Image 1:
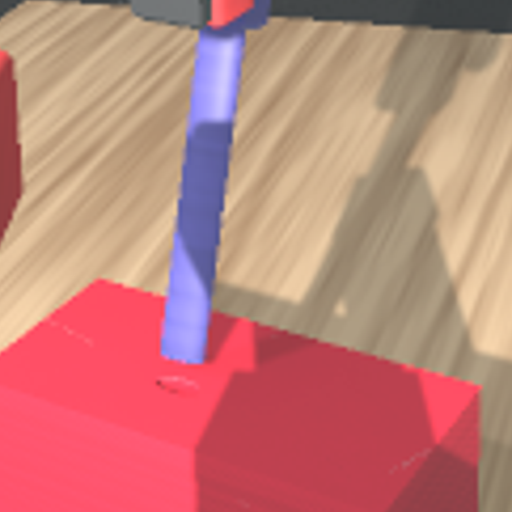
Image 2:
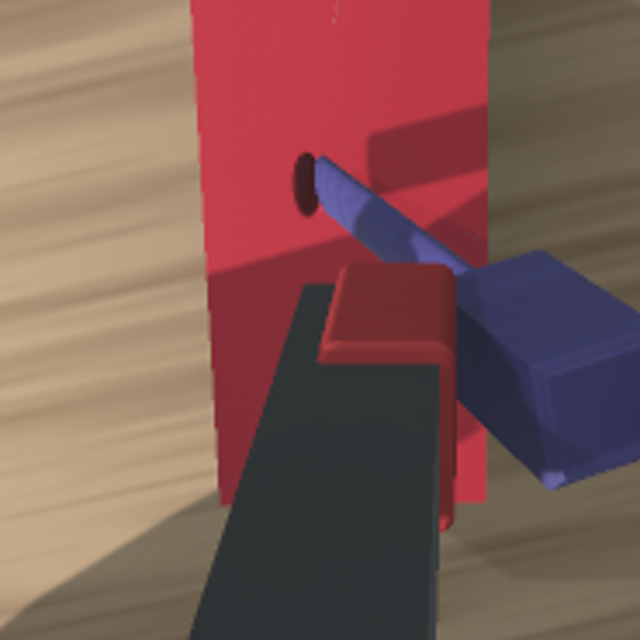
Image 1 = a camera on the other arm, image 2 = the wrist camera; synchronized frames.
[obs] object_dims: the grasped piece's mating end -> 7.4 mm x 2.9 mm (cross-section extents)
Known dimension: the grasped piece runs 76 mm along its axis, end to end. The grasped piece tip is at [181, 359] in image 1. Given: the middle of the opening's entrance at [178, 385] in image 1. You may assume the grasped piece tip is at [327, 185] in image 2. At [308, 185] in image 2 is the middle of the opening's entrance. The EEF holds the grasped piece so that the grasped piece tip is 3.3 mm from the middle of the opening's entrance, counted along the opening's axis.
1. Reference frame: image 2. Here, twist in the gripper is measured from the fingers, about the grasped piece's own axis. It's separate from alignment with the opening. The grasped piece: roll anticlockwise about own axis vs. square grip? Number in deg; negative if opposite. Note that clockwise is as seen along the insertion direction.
11
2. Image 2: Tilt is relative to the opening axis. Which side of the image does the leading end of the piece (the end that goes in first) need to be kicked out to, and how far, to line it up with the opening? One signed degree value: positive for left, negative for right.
-18°
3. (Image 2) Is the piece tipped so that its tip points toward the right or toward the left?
Its tip points toward the left.
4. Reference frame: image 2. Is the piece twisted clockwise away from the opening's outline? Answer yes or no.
No
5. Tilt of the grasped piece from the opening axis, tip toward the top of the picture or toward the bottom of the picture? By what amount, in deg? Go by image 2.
0°
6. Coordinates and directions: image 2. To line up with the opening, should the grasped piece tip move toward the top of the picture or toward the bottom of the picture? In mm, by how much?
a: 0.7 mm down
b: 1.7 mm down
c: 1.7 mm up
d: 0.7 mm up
a
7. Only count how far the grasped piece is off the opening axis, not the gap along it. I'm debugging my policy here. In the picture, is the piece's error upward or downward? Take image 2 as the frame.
Upward
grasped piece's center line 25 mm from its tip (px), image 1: [201, 203]
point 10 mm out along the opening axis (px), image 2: [303, 205]
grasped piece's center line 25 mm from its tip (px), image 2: [393, 239]
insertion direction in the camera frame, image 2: [-0.04, -0.33, 0.94]
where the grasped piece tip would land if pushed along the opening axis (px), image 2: [328, 179]
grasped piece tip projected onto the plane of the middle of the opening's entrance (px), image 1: [183, 376]
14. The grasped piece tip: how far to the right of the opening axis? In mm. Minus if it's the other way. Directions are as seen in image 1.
0.8
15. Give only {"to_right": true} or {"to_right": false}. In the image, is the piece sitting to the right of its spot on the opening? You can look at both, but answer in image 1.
{"to_right": true}
